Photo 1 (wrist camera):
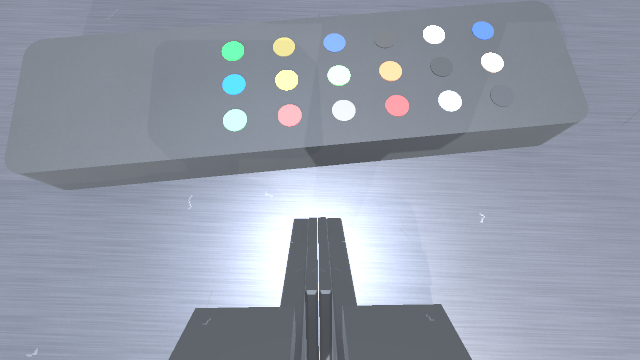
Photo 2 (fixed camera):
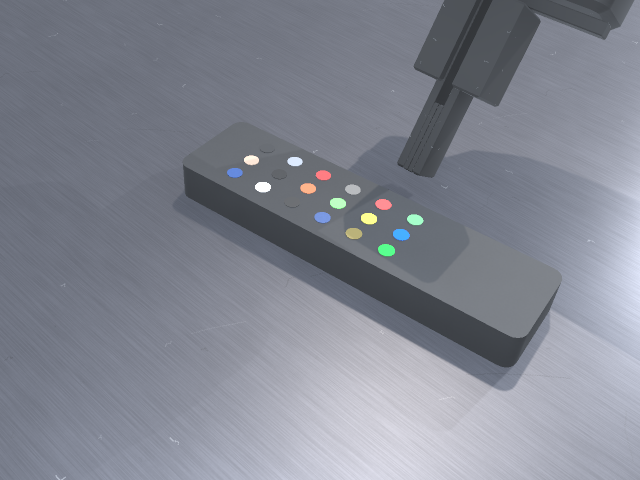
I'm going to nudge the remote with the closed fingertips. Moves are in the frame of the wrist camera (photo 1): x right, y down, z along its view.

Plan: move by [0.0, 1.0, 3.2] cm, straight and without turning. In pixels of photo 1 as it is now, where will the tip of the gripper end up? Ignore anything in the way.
[318, 256]

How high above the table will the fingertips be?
-2.3 cm

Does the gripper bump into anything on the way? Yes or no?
Yes
